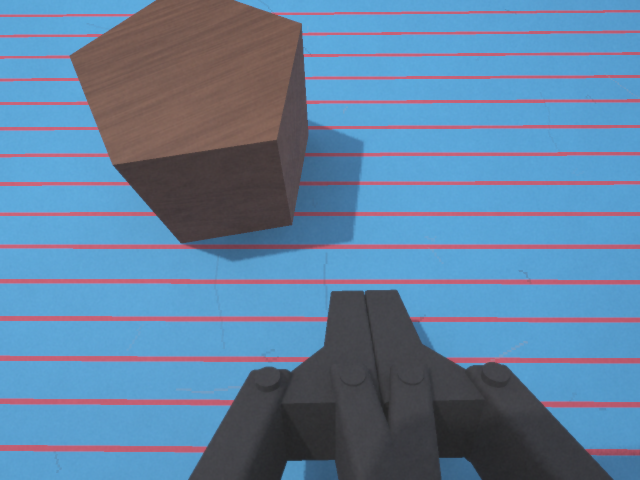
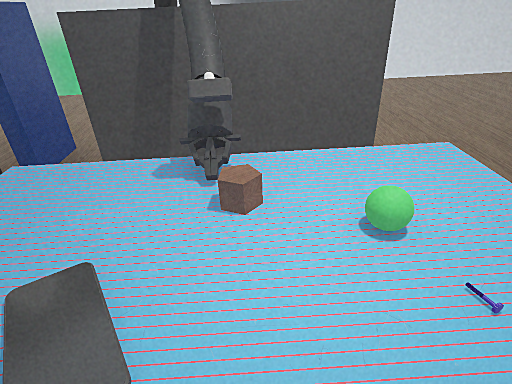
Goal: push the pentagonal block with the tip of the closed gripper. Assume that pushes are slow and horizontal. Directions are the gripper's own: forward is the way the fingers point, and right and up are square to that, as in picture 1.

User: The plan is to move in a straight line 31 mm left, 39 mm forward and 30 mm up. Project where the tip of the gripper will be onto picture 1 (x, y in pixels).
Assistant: (250, 154)

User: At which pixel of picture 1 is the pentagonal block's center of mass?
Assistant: (213, 127)

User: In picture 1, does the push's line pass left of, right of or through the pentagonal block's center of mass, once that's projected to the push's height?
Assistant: Right of it

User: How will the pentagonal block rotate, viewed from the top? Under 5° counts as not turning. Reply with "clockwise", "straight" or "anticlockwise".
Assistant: anticlockwise

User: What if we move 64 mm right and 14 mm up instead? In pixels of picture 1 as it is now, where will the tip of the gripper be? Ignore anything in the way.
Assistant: (639, 265)
